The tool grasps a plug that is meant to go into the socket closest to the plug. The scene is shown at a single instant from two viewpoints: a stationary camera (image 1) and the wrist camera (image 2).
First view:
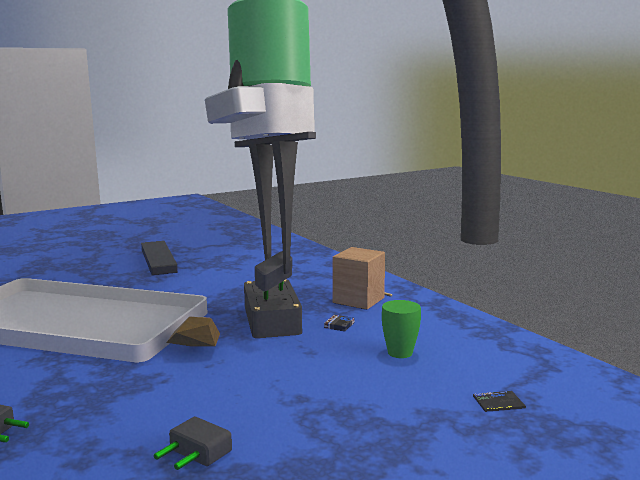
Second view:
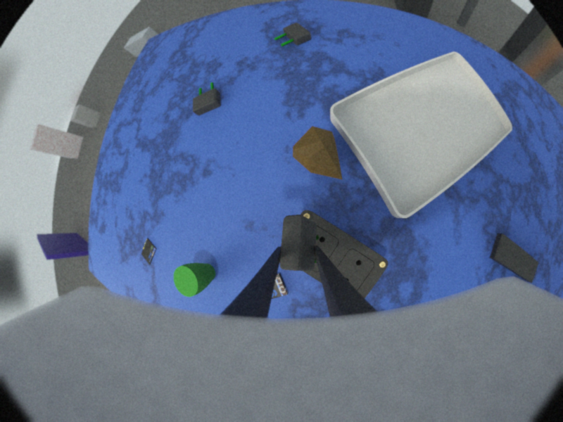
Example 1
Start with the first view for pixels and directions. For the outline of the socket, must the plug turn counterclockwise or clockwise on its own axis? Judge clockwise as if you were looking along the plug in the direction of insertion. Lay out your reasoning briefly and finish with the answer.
Across its tip, its midline runs from (264, 299) to (282, 288)
Matched to the socket, that would run from (261, 295) to (285, 293)
So it's rolled about 33° counterclockwise
Answer: clockwise

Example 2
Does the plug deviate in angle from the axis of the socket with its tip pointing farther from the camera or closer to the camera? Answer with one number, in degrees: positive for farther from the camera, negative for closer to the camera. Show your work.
If it were straight, the plug would be seen about 71° from end-on
It's seen about 46° from end-on
Its rear end leans 71 - 46 = 25° closer to the camera, so its tip points farther from the camera
Answer: +25

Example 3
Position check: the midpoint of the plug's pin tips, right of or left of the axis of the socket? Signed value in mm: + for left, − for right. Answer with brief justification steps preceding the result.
Tip at (273, 294), socket at (274, 300)
Gap along the axis ≈ 6.2 mm
Pushed straight in, it lands at (273, 300)
Its miss has a component of 1.1 px left
Scale that way ≈ 1.03 px/mm
Offset = 1.1 / 1.03 = 1.1 mm
Answer: +1.1
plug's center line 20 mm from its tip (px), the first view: (273, 278)
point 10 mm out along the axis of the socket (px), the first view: (274, 290)
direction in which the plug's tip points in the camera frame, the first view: [-0.05, 0.77, 0.64]
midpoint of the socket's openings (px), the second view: (316, 248)
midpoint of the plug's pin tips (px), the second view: (316, 248)
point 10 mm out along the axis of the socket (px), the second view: (315, 250)
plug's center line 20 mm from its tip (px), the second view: (305, 246)
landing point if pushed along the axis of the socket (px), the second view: (316, 247)

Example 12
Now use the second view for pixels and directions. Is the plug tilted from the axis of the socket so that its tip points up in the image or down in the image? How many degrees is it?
14° down

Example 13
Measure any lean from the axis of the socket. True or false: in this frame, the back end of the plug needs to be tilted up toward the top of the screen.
False
